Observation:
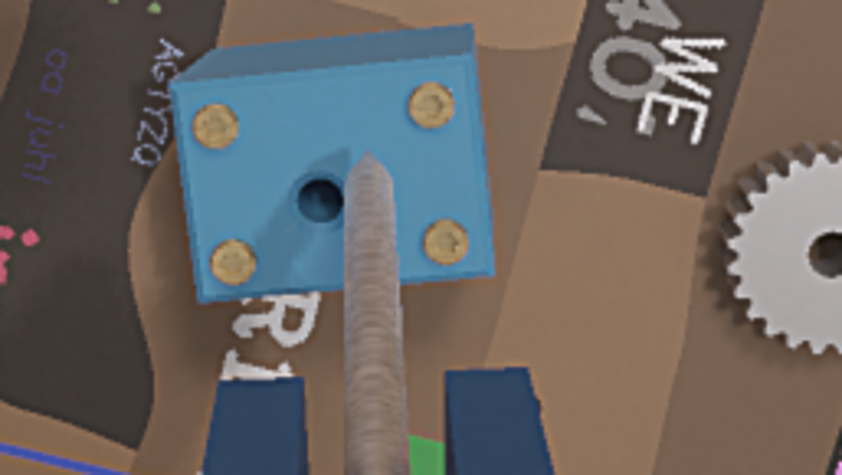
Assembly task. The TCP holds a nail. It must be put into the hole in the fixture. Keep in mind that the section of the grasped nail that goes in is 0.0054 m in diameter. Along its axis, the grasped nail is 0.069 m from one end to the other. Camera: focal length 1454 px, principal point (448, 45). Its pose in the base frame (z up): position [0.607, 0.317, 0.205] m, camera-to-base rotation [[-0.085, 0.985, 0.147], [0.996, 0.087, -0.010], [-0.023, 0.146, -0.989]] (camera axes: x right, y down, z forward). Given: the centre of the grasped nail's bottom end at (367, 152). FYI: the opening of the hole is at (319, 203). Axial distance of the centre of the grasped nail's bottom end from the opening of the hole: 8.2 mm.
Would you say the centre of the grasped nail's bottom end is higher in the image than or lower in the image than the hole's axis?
higher
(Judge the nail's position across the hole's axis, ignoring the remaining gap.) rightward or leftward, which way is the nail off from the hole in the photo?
rightward
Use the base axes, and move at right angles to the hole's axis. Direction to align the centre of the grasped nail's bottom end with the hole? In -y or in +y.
-y
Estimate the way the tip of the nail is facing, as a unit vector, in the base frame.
[-0.24, -0.11, -0.97]
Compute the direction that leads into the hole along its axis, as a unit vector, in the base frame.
[0.00, 0.00, -1.00]
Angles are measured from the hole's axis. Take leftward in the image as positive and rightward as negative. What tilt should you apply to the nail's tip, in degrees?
-5°
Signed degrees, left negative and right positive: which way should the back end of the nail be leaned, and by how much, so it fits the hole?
-5°
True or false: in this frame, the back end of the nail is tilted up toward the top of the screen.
False
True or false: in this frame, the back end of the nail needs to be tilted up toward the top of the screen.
True
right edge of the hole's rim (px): (342, 203)
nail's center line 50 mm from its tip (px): (375, 417)
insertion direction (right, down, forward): [0.02, -0.15, 0.99]
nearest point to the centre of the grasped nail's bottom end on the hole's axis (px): (311, 220)
